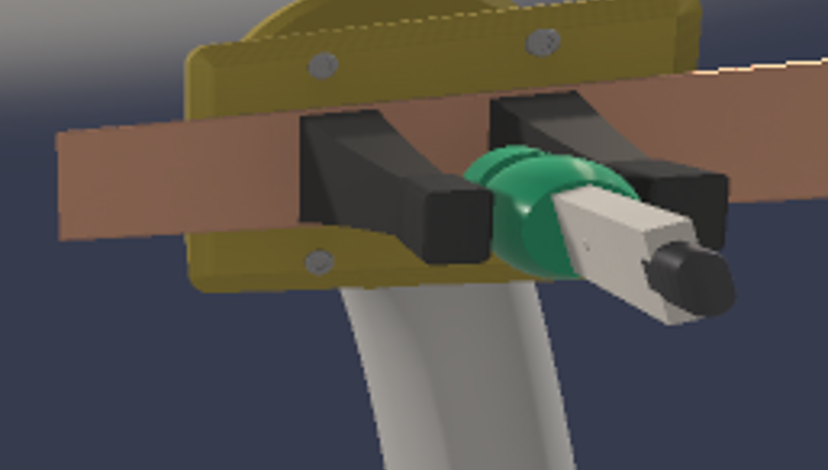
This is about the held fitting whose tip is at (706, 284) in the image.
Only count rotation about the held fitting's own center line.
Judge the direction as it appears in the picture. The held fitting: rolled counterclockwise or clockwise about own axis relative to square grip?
counterclockwise
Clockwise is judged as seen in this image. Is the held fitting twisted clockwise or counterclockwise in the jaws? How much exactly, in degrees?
15.2° counterclockwise
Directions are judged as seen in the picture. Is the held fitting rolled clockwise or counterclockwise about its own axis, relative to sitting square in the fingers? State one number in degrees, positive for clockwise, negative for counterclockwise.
-15.2
